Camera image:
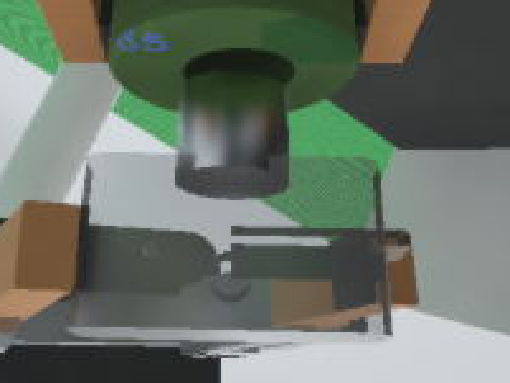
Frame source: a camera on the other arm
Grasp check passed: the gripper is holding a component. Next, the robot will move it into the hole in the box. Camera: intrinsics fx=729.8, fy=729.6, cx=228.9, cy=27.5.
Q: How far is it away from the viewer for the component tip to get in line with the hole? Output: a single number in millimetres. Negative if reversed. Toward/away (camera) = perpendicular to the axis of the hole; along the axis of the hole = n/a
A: -4

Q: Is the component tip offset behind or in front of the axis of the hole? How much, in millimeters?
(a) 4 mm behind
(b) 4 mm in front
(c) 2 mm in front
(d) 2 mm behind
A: a

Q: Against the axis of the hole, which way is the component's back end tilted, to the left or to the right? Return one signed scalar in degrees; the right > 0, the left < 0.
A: -1

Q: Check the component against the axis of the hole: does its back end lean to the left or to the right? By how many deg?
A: 1 degree left

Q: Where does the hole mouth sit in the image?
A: x=239, y=73

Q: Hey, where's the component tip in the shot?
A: x=234, y=90

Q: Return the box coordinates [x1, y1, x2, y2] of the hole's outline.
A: [183, 48, 295, 94]

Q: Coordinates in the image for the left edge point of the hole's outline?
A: x=183, y=73

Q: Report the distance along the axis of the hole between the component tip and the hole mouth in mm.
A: 2 mm

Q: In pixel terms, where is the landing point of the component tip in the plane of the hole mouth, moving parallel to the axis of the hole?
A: x=234, y=81
